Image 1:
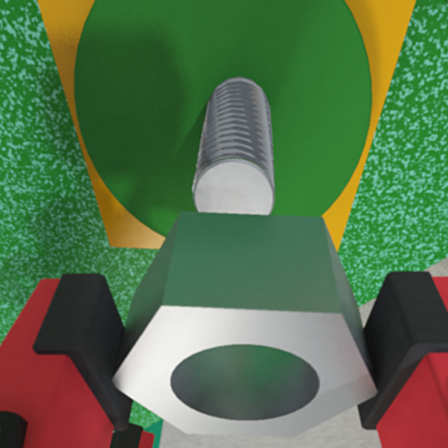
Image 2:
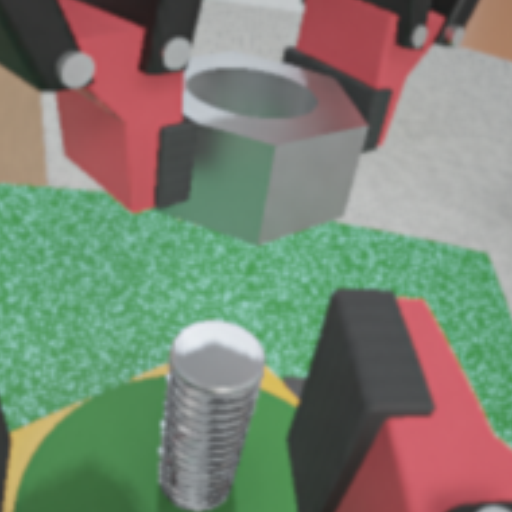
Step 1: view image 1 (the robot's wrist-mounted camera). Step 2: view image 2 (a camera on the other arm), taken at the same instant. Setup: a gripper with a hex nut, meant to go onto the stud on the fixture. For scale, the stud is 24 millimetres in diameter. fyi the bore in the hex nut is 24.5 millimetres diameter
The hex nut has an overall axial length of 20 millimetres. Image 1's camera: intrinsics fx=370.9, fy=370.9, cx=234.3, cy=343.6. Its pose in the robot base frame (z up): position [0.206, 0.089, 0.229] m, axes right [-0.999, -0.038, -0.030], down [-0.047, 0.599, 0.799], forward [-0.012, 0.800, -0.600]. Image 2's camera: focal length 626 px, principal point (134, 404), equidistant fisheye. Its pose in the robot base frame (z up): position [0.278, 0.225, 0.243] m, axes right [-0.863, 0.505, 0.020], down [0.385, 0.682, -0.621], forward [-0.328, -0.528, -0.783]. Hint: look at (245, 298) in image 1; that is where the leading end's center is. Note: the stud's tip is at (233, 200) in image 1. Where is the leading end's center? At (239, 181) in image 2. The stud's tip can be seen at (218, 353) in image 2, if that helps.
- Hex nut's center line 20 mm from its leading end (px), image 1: (244, 386)
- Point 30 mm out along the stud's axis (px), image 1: (229, 273)
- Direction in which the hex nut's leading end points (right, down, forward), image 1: [0.03, -0.80, 0.60]
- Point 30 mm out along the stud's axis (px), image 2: (235, 254)
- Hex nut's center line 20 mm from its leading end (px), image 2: (251, 92)
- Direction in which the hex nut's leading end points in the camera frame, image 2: [-0.02, 0.62, 0.78]
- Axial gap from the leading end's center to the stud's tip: 43.6 mm
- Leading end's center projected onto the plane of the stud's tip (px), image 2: (216, 332)
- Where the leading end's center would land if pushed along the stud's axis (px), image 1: (247, 180)
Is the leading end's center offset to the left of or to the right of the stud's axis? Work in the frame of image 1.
Right
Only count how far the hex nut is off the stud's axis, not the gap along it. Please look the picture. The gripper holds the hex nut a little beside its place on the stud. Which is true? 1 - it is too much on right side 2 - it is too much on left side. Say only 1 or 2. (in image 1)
1
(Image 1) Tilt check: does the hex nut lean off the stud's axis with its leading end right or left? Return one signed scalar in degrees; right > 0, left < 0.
0
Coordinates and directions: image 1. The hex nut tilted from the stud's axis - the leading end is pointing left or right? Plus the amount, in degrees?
0 degrees
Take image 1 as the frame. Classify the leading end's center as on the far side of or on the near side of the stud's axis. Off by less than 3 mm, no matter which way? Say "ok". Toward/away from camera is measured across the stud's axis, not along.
Near side
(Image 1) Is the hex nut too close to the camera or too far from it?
Too close
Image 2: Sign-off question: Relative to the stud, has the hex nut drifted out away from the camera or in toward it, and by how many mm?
Out away from the camera, 6.8 mm
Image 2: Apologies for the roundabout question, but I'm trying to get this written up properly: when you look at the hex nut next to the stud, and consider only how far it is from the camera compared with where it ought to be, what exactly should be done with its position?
Move it closer to the camera
